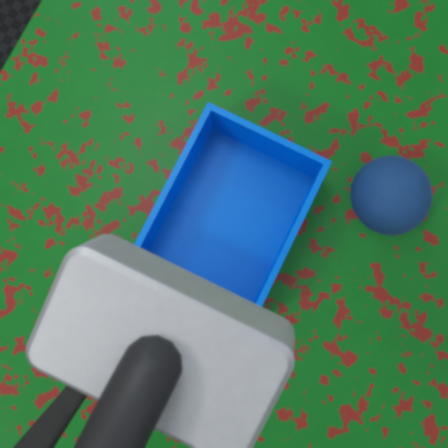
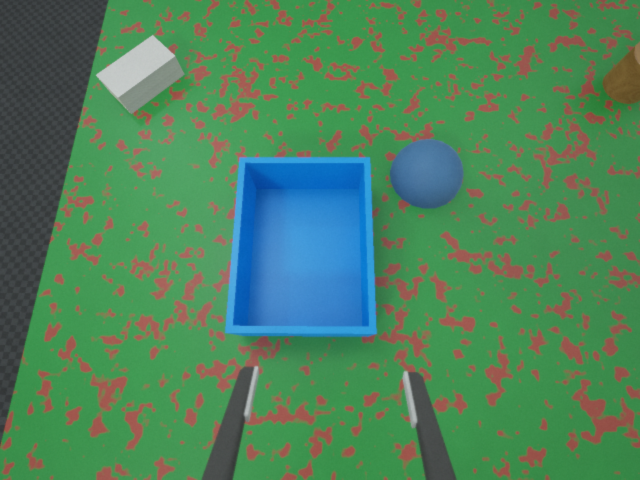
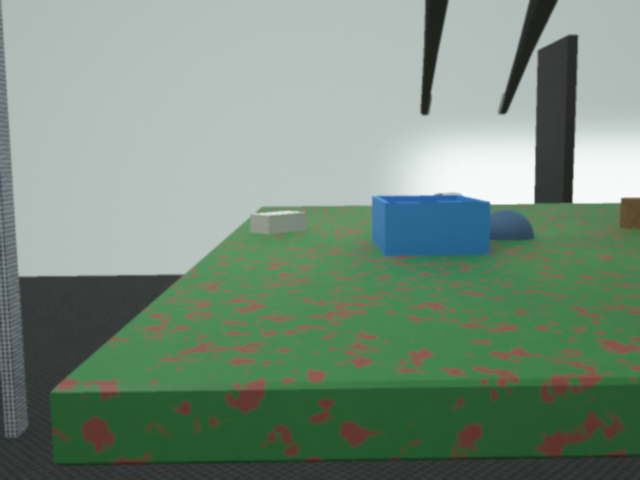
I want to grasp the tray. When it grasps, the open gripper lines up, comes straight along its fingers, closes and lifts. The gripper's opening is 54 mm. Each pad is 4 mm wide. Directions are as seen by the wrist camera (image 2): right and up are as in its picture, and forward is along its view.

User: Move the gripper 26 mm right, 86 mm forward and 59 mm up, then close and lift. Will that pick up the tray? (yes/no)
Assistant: no
